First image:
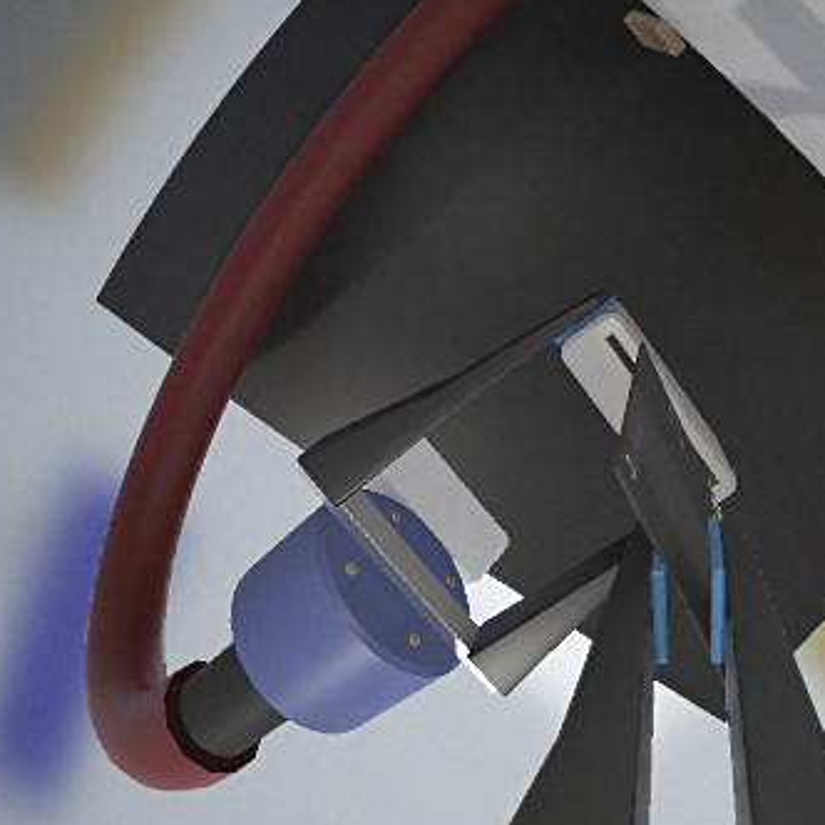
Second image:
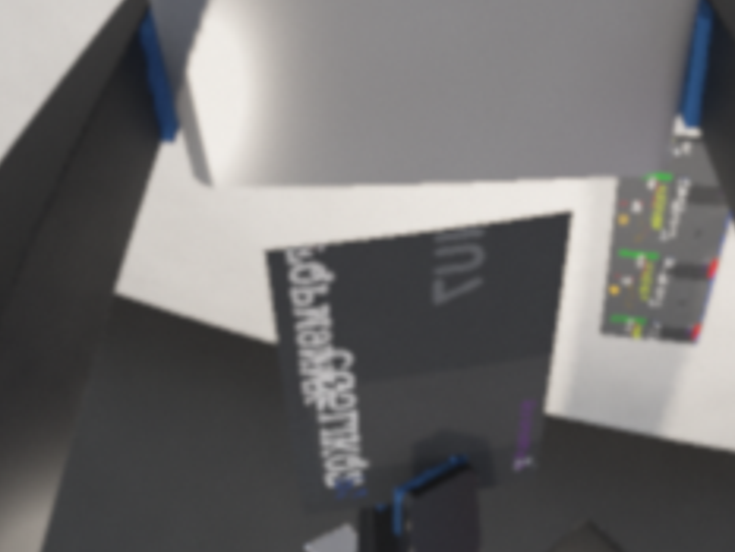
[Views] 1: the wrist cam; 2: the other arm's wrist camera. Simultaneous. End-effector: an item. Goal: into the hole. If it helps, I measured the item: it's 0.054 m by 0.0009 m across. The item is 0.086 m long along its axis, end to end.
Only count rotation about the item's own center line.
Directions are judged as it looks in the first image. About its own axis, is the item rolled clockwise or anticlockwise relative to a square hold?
anticlockwise
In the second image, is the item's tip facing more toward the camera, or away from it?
toward
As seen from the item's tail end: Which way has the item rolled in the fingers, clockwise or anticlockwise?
anticlockwise
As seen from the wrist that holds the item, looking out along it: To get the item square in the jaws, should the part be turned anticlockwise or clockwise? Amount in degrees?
22° clockwise
